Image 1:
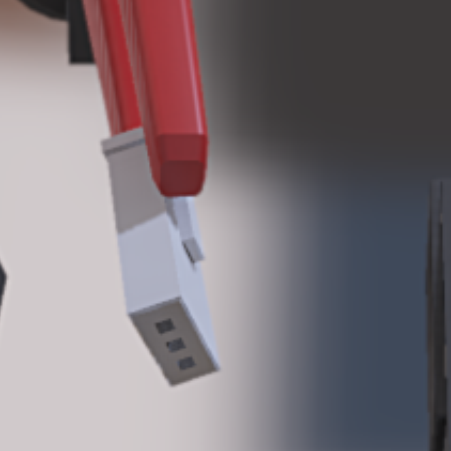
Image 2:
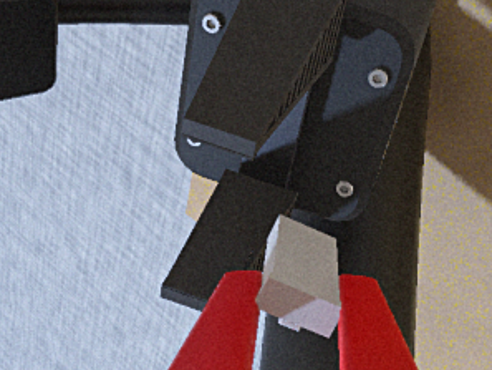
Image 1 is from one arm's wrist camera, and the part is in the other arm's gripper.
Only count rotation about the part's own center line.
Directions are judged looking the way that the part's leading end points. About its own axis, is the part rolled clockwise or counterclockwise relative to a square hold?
Clockwise
